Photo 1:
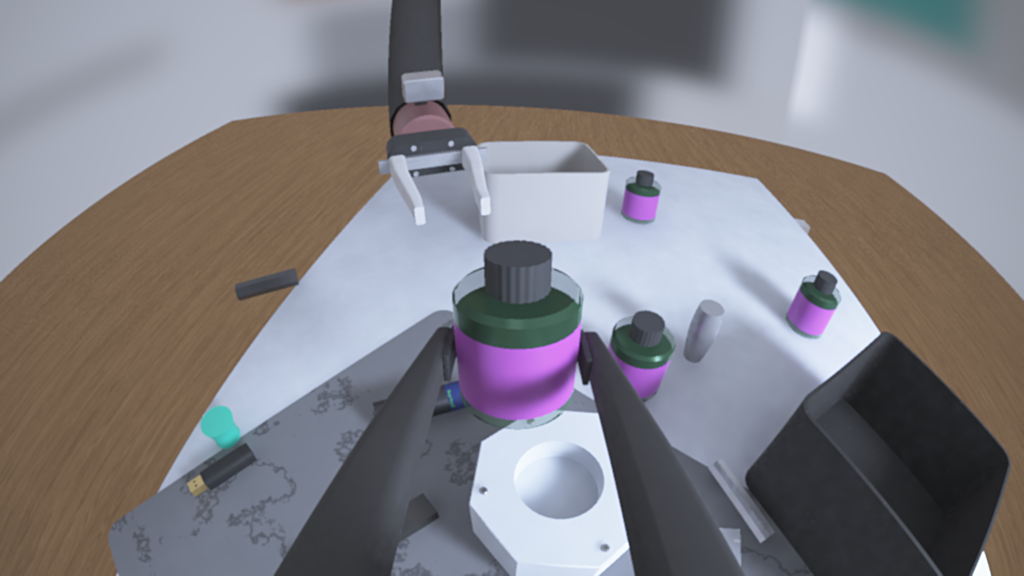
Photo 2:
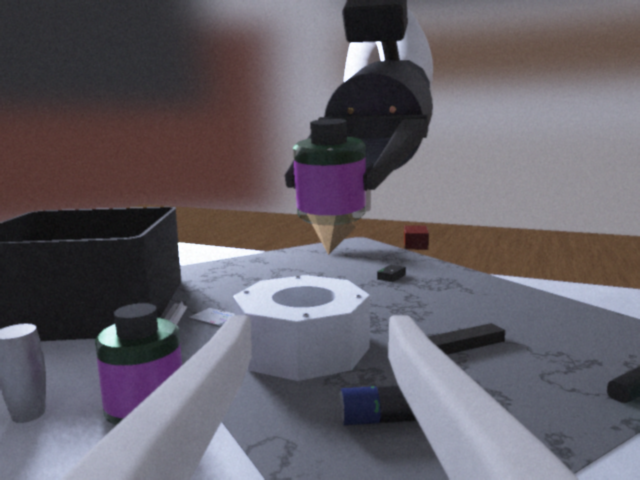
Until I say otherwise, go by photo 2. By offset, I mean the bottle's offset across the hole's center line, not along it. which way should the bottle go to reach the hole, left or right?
left
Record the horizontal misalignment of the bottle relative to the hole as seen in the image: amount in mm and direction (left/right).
18.9 mm right
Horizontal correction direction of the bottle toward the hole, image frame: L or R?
L
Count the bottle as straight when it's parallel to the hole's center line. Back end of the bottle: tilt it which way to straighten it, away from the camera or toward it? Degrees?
Away from the camera, 8.7°
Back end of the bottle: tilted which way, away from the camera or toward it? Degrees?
Toward the camera, 8.7°
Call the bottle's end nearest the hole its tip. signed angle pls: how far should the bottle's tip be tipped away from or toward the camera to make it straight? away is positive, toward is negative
-8.7°
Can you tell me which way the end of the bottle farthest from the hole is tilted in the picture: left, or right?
Left
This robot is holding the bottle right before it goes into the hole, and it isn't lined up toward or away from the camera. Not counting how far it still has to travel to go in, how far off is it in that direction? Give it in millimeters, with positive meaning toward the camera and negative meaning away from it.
+14.3 mm
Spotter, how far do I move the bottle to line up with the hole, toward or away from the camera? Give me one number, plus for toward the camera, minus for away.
-14.3 mm
